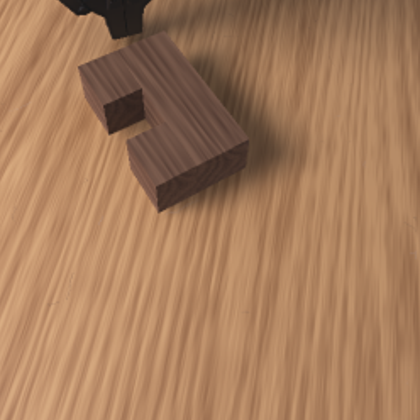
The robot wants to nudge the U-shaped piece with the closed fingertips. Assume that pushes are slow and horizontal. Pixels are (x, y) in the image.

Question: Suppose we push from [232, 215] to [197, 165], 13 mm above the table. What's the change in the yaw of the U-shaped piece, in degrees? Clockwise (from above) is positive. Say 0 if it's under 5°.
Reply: 0

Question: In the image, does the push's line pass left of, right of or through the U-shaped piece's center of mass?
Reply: Through it

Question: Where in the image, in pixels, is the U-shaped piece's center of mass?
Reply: [165, 115]

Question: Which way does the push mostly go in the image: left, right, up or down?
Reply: up
